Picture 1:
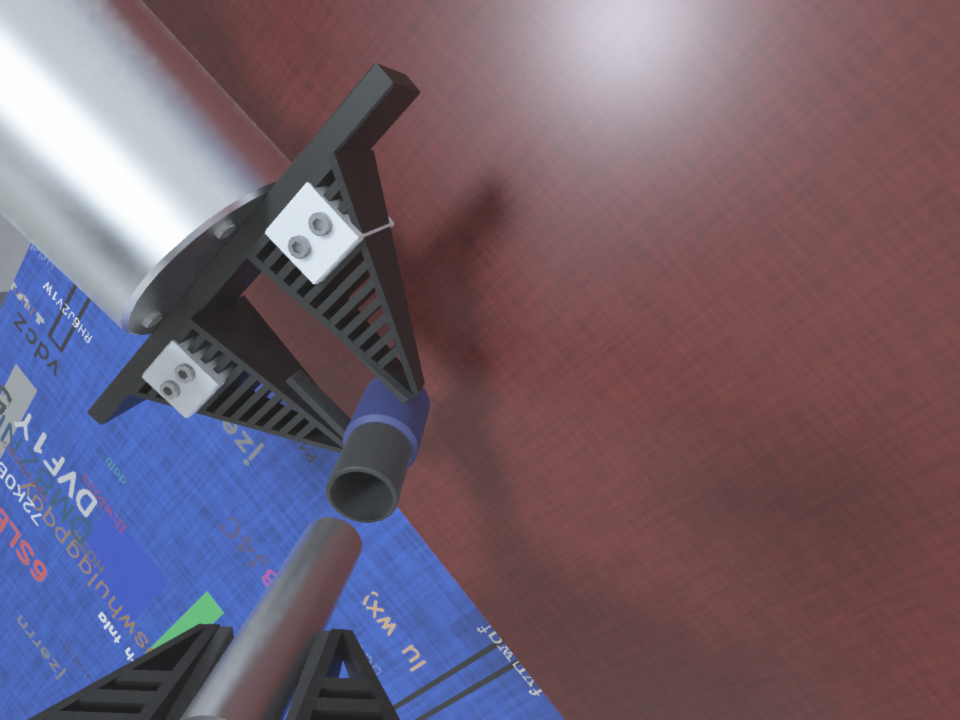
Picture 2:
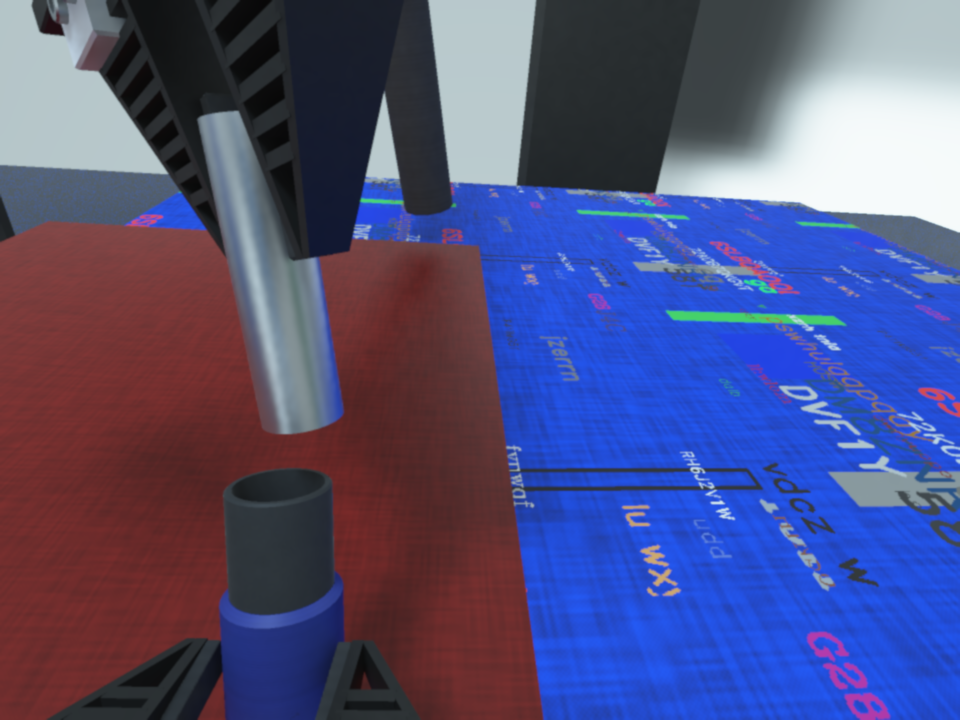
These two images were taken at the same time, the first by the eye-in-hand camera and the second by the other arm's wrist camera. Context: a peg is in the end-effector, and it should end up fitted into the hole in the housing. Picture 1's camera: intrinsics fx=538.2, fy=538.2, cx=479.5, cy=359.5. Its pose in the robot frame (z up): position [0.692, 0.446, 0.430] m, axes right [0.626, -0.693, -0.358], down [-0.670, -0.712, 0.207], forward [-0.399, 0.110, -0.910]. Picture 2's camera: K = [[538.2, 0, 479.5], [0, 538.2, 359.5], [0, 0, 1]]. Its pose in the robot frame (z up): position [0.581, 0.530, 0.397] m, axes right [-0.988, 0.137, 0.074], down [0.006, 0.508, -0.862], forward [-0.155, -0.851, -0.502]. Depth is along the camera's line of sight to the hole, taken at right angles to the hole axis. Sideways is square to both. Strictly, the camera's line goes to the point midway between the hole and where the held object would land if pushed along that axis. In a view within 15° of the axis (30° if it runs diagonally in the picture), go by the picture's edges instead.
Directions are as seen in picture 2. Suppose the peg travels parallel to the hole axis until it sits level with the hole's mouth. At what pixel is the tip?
(305, 485)
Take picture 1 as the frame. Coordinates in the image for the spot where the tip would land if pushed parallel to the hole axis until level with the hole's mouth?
(348, 505)
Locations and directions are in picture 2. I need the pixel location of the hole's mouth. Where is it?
(279, 484)
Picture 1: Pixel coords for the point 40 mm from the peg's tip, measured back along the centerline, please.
(241, 706)
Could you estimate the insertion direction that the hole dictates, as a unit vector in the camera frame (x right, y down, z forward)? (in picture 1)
[0.06, -0.46, 0.88]
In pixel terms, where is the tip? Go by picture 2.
(303, 417)
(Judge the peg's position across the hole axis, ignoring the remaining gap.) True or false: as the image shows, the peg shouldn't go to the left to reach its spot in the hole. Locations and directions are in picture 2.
False
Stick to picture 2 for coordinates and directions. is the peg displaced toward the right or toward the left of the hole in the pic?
toward the right
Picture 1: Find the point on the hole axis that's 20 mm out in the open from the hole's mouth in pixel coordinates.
(336, 562)
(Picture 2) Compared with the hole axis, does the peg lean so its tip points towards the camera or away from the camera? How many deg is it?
Away, 6°
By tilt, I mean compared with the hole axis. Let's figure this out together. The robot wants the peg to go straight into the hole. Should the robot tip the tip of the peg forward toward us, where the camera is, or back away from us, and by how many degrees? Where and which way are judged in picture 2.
Forward toward us, 6 degrees.
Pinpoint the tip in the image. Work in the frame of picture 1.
(332, 542)
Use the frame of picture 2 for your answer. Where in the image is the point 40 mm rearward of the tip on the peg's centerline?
(257, 169)
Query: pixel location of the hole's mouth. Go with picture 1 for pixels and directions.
(361, 496)
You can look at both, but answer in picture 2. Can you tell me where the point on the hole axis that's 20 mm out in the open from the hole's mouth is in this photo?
(275, 370)
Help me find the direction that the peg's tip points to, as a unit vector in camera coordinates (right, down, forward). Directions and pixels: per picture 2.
[0.08, 0.96, 0.28]
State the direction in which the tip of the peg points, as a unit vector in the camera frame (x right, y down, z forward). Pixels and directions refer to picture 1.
[0.09, -0.30, 0.95]
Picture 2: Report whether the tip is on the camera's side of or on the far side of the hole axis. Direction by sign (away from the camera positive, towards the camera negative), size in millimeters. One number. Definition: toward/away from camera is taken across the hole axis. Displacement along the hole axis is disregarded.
-2
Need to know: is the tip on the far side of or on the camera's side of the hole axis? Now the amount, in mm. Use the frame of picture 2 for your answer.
Camera's side, 2 mm
